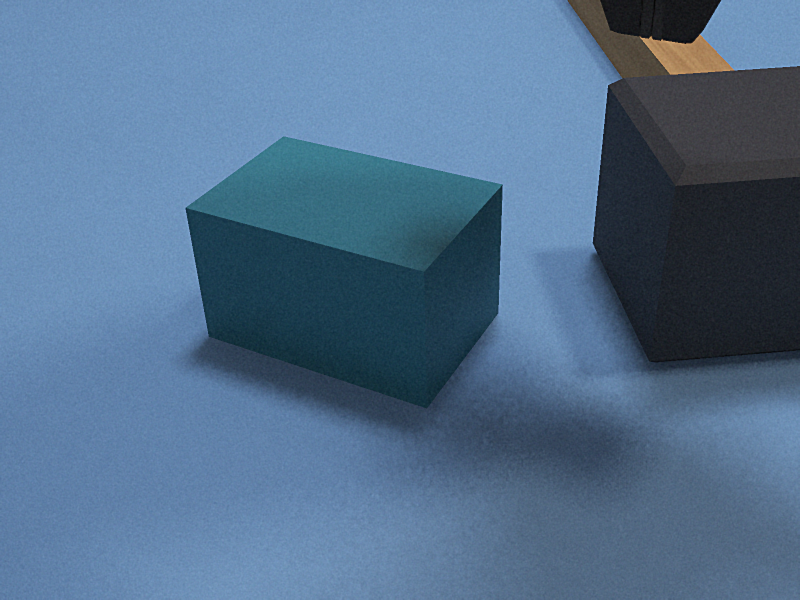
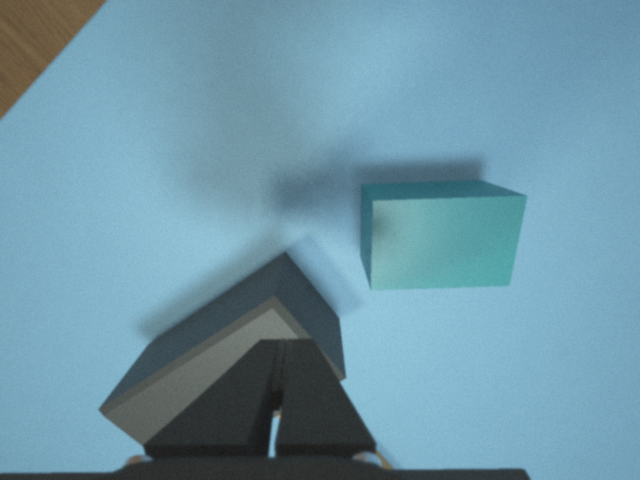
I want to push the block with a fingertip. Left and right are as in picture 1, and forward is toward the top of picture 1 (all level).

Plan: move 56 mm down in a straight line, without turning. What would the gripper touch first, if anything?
The mallet
